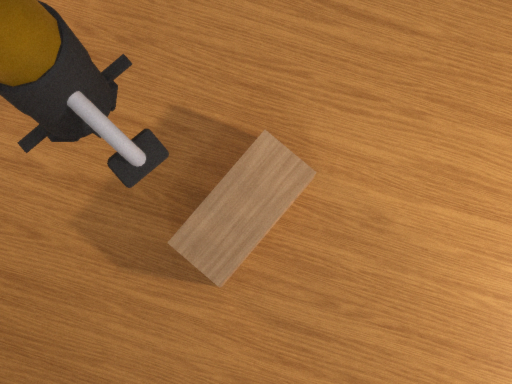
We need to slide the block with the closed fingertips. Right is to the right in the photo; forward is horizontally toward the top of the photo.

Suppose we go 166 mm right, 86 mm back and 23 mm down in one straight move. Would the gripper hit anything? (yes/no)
yes
